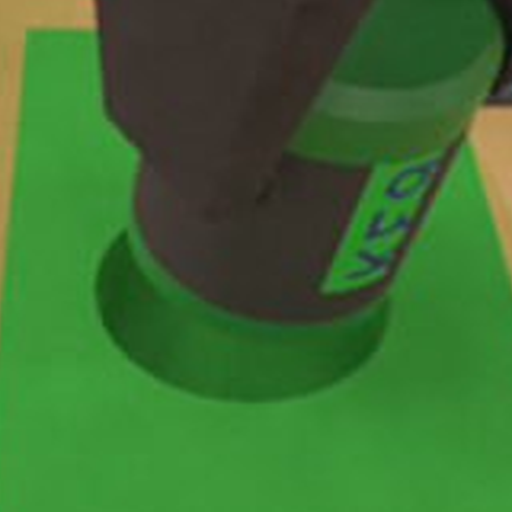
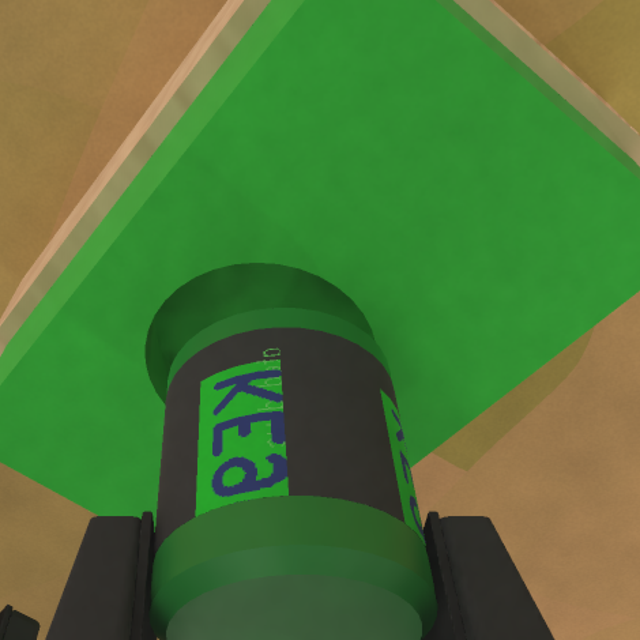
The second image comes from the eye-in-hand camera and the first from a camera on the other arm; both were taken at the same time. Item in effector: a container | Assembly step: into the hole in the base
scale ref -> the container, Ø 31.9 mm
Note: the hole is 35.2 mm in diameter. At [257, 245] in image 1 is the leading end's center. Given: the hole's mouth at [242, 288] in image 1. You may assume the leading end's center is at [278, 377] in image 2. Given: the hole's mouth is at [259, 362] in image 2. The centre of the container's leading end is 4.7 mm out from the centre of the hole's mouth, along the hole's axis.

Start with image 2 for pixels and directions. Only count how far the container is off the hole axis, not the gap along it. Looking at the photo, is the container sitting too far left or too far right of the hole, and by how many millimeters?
Too far right, 2.8 mm
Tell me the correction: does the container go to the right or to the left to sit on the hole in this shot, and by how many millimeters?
To the left, 2.8 millimeters
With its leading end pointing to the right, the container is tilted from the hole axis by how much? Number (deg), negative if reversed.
-4
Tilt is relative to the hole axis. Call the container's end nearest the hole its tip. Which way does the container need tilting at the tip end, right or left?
Right
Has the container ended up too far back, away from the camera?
No
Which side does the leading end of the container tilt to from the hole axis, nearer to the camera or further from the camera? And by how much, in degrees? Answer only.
Nearer, 10°
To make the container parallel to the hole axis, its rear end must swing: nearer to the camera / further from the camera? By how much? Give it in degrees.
Nearer, 10°
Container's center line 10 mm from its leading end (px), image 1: [278, 187]
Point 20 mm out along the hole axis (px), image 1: [254, 158]
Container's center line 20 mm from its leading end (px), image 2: [285, 497]
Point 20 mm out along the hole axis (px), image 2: [254, 457]
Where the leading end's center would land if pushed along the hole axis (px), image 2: [278, 357]
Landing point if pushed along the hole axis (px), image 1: [254, 273]
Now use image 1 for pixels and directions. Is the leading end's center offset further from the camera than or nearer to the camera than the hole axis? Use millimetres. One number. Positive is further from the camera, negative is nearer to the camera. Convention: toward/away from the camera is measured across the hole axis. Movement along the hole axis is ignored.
2.7
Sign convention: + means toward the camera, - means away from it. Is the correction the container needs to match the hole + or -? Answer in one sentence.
The correction is +.
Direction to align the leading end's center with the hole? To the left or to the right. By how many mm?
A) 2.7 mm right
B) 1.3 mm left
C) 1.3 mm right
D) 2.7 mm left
B
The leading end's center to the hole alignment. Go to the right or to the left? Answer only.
Left
